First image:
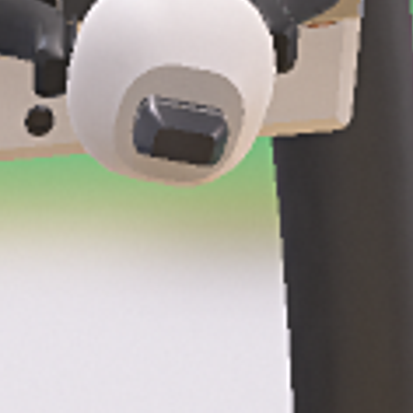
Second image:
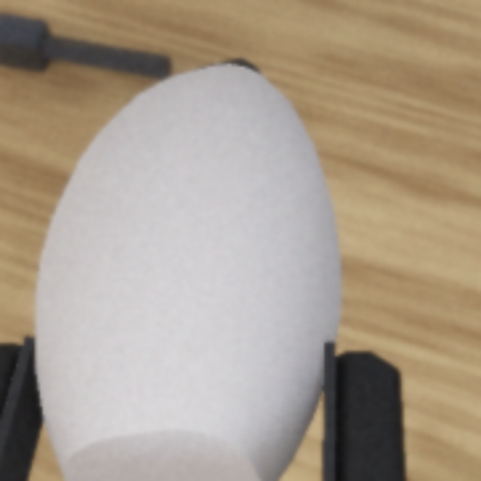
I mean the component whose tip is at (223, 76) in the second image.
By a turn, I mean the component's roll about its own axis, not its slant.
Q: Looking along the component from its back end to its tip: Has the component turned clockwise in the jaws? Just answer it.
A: No
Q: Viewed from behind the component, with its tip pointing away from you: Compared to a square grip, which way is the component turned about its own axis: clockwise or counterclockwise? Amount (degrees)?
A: Counterclockwise, 16.1°
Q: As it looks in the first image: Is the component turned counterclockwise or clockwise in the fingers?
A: Clockwise
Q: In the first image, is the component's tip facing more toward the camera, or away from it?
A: Toward
